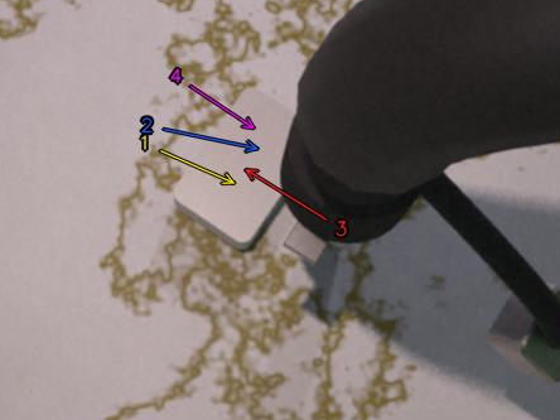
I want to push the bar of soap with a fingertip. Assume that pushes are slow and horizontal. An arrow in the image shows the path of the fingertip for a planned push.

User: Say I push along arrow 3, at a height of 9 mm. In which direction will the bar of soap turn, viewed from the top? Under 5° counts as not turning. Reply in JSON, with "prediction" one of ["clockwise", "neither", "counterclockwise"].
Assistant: {"prediction": "neither"}
